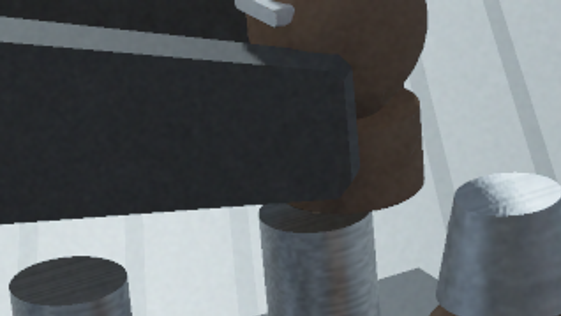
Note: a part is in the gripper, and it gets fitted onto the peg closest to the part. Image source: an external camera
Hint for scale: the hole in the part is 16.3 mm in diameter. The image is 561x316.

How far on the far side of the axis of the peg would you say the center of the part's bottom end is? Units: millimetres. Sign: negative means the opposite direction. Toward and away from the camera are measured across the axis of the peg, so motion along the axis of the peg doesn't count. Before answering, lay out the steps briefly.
Leading end at x=350, y=186, peg at x=315, y=209
Gap along the axis ≈ 1.7 mm
Pushed straight on, it lands at x=350, y=197
Its miss has a component of 9.3 px further from the camera
Scale that way ≈ 2.98 px/mm
Offset = 9.3 / 2.98 = 3.1 mm
Answer: 3.1
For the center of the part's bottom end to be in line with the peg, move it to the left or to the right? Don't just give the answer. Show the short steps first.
Leading end at x=350, y=186, peg at x=315, y=209
Gap along the axis ≈ 1.7 mm
Pushed straight on, it lands at x=350, y=197
Its miss has a component of 36.7 px to the right
Scale that way ≈ 7.52 px/mm
Offset = 36.7 / 7.52 = 4.9 mm
Answer: Left
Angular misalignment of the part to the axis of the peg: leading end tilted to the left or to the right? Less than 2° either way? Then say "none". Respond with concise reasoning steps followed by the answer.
Leading end at x=350, y=186
20 mm back along its center line: x=339, y=43
If it were straight, that would be at x=338, y=44
The difference has a component of 0.7 px to the right
At about 7.67 px/mm, that's 0.7 / 7.67 = 0.1 mm
Its back end leans asin(0.1 / 20) = 0° that way
Answer: none
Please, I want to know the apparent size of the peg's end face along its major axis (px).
114 px
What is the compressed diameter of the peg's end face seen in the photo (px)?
45 px
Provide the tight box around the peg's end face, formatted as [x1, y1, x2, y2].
[258, 187, 371, 233]
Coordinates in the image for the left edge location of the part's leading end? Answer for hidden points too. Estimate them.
x=275, y=191
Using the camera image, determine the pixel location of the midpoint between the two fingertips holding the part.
x=375, y=84
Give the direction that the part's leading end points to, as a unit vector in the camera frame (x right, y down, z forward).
[0.04, 0.88, 0.46]
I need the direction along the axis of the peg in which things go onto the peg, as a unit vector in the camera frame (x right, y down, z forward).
[0.05, 0.88, 0.48]
